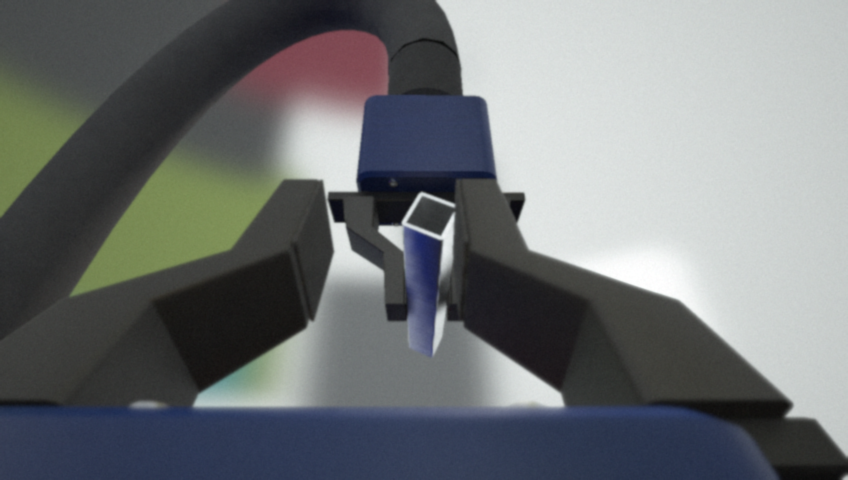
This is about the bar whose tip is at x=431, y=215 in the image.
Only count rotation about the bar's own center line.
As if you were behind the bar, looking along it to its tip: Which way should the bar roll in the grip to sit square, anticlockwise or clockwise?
Clockwise
